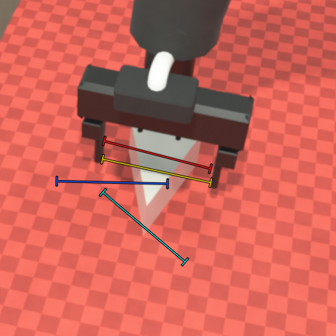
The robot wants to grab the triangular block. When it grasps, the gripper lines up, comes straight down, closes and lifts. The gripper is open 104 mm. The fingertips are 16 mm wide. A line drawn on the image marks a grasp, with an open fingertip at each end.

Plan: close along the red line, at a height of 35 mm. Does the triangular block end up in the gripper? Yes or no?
Yes
